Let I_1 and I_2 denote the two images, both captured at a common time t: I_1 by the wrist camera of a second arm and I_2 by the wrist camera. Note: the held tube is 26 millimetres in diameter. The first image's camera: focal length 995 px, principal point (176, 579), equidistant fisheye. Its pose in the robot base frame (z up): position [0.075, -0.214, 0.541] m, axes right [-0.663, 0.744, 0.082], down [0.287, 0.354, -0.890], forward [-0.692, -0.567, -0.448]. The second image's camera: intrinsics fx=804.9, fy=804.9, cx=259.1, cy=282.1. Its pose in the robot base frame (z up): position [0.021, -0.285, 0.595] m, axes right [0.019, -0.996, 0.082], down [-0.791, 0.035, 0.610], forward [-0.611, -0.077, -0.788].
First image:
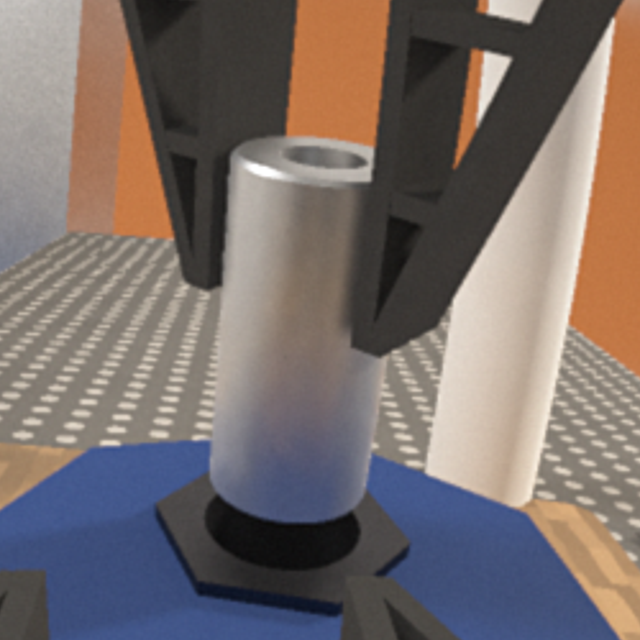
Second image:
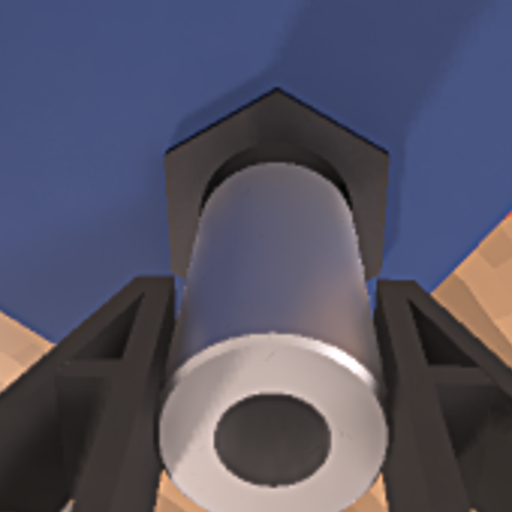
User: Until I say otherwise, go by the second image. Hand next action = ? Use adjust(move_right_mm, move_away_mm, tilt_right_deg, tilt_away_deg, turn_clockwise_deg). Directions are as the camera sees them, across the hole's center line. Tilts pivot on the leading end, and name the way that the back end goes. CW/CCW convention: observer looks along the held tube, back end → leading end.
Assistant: adjust(-0.1, 0.1, 0, 0, 0)

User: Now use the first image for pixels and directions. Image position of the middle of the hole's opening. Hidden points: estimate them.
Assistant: (282, 522)

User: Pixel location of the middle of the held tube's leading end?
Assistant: (287, 477)

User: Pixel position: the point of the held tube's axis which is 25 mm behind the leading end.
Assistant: (303, 340)

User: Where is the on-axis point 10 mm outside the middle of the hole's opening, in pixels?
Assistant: (288, 472)

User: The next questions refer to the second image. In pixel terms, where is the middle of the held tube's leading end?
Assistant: (276, 237)

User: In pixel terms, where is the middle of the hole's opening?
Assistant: (276, 216)

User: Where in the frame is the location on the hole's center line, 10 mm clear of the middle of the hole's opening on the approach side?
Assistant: (275, 239)

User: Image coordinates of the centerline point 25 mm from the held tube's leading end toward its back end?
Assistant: (274, 309)

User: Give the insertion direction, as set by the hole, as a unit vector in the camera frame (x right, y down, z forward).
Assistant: [0.03, -0.46, 0.89]

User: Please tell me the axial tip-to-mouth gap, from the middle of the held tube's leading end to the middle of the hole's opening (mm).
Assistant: 9.2 mm

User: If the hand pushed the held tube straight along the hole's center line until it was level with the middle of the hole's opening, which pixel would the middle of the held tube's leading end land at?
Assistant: (276, 216)

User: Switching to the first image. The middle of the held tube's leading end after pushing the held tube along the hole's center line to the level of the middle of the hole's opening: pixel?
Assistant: (281, 522)
